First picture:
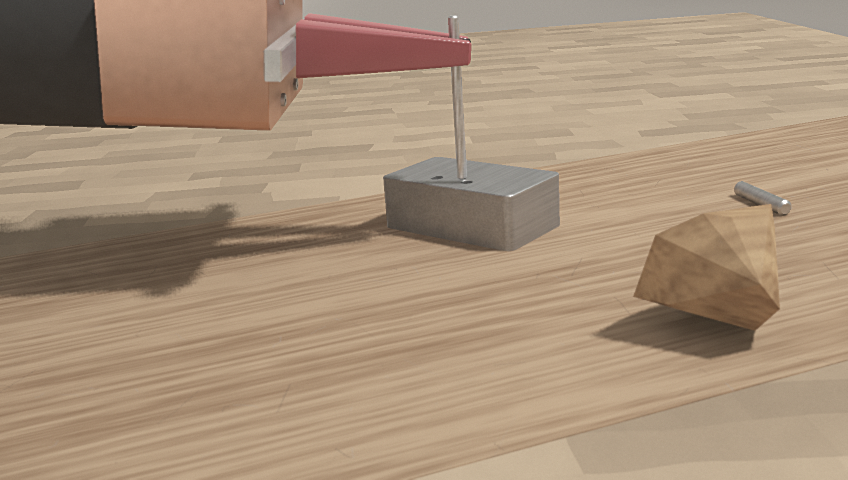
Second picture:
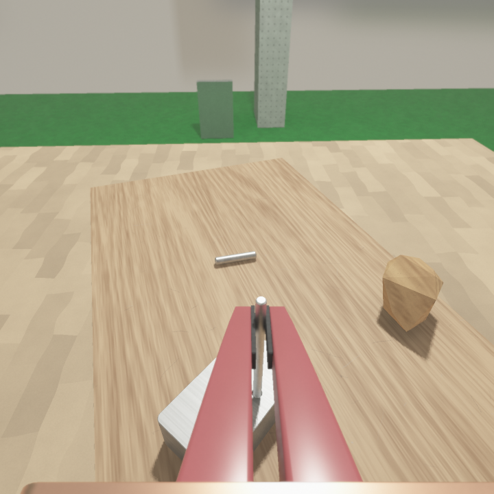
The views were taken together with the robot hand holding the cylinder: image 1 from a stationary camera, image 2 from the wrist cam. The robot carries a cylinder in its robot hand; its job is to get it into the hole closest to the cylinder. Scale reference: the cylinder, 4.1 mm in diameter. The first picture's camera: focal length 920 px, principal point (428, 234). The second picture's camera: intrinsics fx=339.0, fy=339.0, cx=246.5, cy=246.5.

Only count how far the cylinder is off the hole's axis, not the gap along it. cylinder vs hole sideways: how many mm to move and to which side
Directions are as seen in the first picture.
1.7 mm, right

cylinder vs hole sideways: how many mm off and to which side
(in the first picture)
1.7 mm, left
